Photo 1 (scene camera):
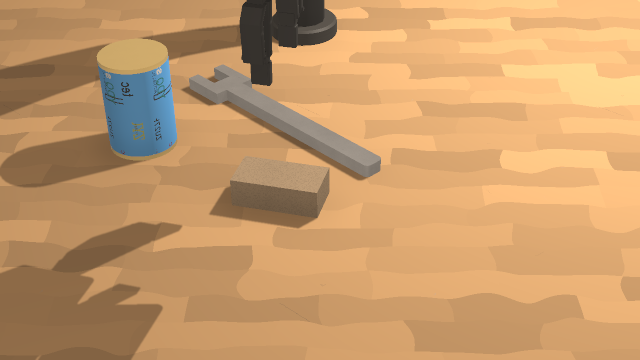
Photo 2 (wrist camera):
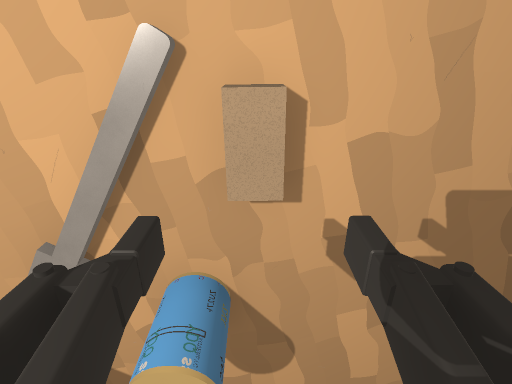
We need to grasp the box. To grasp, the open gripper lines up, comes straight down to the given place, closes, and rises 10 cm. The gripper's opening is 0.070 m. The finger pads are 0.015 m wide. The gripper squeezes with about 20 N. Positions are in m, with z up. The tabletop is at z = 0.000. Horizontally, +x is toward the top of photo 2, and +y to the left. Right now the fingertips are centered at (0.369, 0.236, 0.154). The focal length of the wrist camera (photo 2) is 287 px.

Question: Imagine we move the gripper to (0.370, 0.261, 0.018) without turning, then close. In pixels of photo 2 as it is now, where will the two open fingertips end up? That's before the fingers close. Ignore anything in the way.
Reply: (180, 143) and (267, 143)

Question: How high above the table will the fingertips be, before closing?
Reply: 0.018 m

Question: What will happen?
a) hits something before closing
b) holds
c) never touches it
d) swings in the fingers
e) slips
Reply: a
